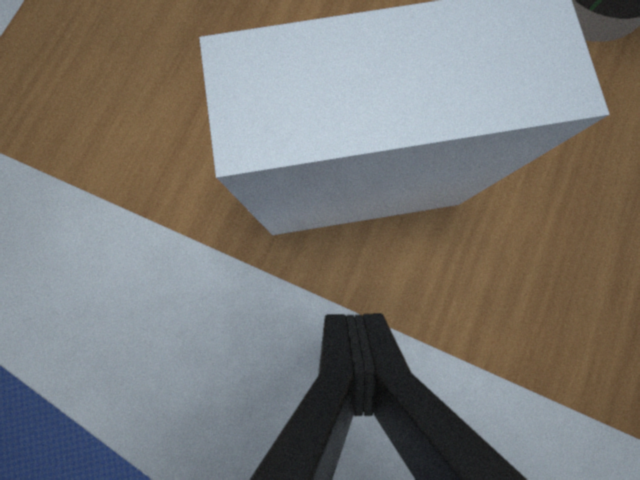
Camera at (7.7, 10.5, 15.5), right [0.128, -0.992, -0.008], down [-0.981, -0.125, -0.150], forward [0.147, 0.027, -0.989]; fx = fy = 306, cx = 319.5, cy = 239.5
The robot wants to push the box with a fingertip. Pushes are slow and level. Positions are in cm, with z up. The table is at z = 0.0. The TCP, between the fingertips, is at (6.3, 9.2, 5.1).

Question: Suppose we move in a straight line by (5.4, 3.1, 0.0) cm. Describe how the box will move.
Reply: It slides, and turns clockwise by about 20° (seen from above).

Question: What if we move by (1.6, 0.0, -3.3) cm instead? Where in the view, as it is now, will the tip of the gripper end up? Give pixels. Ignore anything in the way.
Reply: (350, 285)

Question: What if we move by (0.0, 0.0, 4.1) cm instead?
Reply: (375, 365)

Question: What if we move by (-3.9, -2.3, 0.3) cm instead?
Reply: (416, 479)

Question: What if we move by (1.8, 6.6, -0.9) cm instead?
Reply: (181, 257)

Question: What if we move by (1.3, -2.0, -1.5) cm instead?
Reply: (405, 300)

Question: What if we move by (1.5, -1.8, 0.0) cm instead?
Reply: (412, 294)

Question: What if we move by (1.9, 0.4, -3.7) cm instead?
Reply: (342, 276)
